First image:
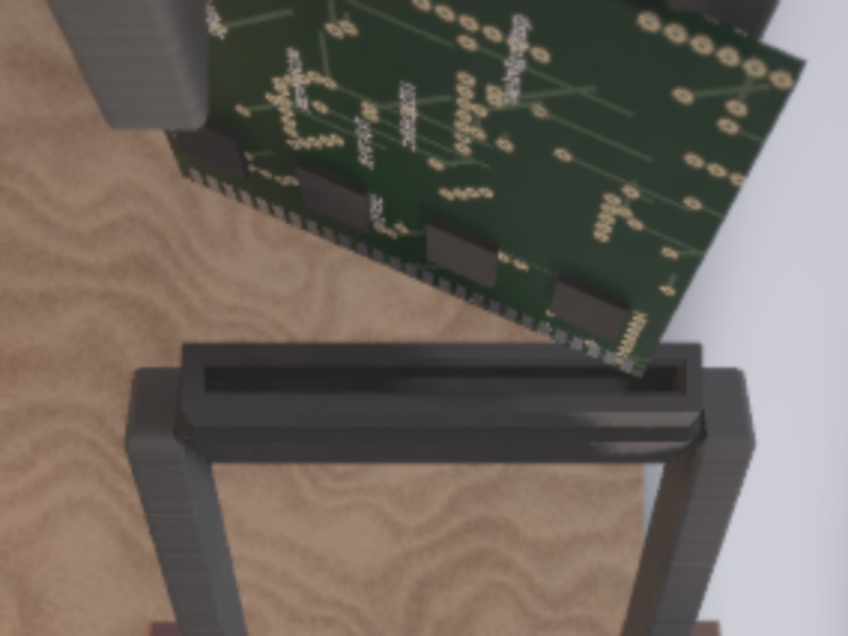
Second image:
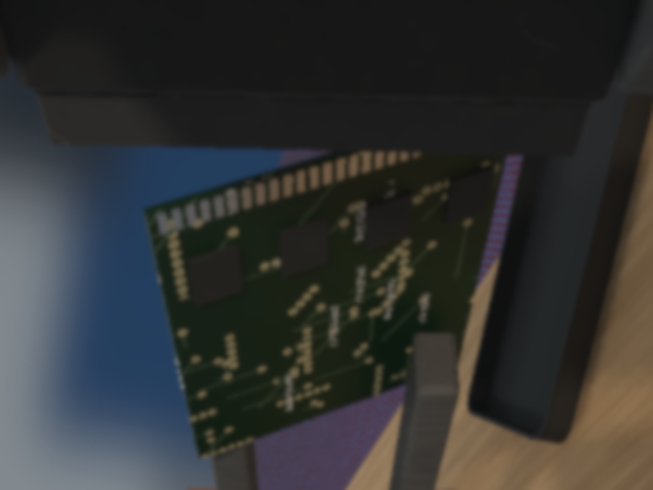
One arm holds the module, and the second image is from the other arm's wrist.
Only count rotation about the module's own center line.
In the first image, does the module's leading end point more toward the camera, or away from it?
Away
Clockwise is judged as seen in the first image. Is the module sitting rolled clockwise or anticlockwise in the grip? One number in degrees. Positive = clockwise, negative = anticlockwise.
24
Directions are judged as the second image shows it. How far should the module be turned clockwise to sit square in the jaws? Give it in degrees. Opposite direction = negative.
24
